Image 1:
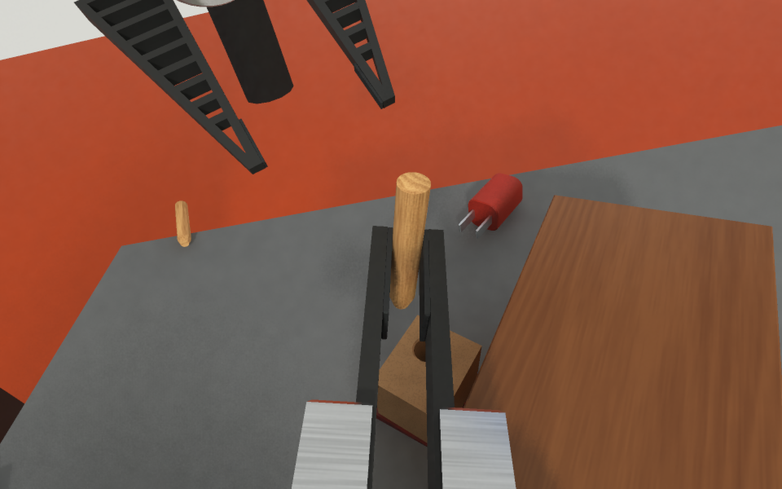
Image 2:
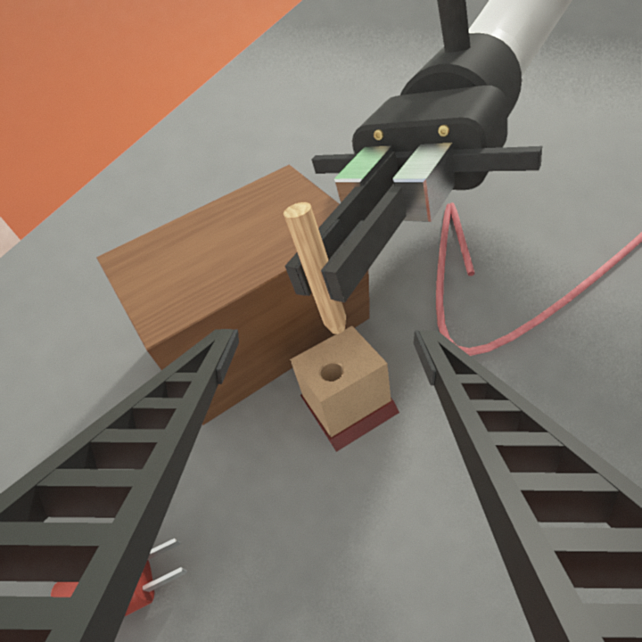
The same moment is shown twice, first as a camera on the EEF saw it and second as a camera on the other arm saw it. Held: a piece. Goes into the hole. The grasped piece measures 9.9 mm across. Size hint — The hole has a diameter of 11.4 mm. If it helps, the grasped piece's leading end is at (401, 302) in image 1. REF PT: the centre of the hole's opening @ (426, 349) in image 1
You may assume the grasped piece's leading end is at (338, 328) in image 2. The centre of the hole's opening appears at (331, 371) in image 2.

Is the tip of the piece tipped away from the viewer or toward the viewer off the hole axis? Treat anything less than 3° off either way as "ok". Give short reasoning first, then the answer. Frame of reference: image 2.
If it were straight, the piece would be seen about 44° from end-on
It's seen about 48° from end-on
Its back end leans 48 - 44 = 4° away from the viewer, so its tip points toward the viewer
Answer: toward

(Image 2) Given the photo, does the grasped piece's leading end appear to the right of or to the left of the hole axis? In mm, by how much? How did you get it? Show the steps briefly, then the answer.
Tip at (338, 328), hole at (331, 371)
Gap along the axis ≈ 34.8 mm
Pushed straight in, it lands at (348, 377)
Its miss has a component of 14.8 px to the right
Scale that way ≈ 2.03 px/mm
Offset = 14.8 / 2.03 = 7.3 mm
Answer: right, 7.3 mm

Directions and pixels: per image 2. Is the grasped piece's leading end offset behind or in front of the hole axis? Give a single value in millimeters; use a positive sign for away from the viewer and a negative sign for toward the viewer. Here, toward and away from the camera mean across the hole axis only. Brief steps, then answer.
Image 2: tip at (338, 328), hole at (331, 371)
Image 1: tip at (401, 302), hole at (426, 349)
Let g be the gap along the axis, d the offset away from image 2's camera, and s the offset to the right in image 2
s ≈ 7.3 mm
In image 2 it looks 16.9 mm out along the axis: 0.62 g + 0.78 d - 0.02 s = 16.9
In image 1 it looks 17.4 mm out along the axis: 0.5 g - 0.68 d - 0.54 s = 17.4
Solving: g = 34.8 mm, d = -5.8 mm
Answer: -5.8

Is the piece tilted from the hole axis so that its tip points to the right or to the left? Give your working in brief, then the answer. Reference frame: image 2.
Tip at (338, 328)
50 mm back along its center line: (304, 230)
If it were straight, that would be at (317, 232)
The difference has a component of 13.0 px to the left
At about 2.83 px/mm, that's 13.0 / 2.83 = 4.6 mm
Its back end leans asin(4.6 / 50) = 5° that way, so its tip points to the right
Answer: right
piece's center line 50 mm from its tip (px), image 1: (411, 204)
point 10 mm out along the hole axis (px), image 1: (426, 337)
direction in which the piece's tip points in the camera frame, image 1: [-0.05, 0.68, 0.73]
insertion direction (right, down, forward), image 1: [0.07, 0.68, 0.73]
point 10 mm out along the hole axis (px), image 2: (328, 358)
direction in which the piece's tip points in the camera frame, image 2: [0.27, 0.72, 0.64]
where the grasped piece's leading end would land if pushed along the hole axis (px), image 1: (405, 349)

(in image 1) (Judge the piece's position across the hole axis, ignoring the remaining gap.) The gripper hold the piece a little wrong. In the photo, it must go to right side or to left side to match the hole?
Right side
